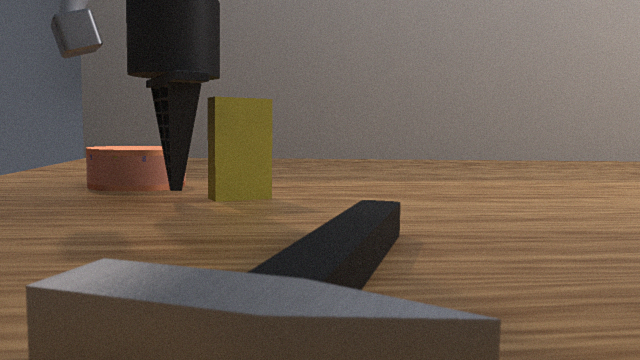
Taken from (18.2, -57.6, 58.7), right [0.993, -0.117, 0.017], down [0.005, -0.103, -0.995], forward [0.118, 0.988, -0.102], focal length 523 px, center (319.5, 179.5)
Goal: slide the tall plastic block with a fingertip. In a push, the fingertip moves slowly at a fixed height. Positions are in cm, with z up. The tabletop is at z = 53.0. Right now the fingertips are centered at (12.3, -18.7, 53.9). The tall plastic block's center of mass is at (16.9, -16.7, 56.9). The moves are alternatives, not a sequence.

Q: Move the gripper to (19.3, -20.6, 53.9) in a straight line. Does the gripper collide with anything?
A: Yes

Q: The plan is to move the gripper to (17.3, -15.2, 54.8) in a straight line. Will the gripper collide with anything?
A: Yes.

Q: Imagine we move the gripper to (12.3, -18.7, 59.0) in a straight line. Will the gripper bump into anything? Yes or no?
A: No

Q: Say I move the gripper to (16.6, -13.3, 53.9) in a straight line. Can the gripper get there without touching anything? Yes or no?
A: No
